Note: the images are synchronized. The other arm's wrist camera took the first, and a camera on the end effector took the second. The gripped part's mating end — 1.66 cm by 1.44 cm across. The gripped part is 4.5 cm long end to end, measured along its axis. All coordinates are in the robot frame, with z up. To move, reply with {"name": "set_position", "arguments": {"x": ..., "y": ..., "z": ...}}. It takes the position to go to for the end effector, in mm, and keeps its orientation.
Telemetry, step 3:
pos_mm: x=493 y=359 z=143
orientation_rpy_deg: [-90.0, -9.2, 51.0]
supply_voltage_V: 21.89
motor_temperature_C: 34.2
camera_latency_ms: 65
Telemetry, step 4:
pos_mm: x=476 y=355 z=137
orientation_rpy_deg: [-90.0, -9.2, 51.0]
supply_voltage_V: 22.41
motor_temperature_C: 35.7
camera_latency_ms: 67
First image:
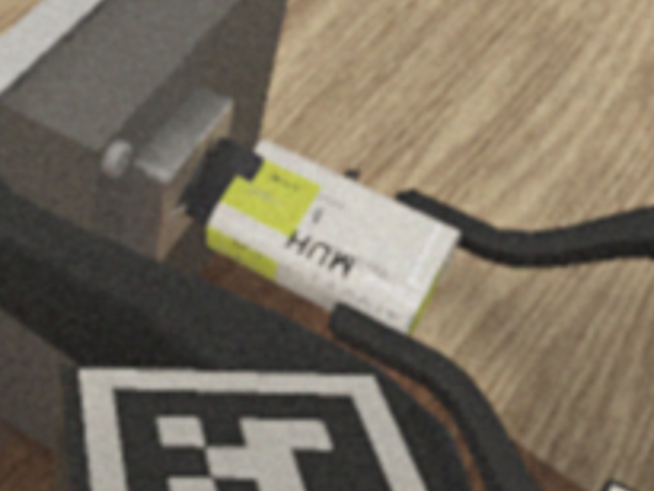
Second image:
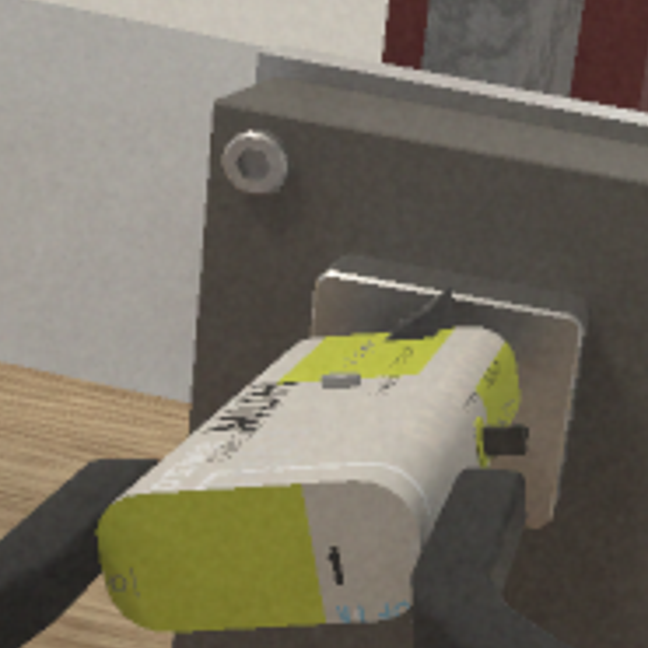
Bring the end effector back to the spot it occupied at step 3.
{"name": "set_position", "arguments": {"x": 493, "y": 359, "z": 143}}
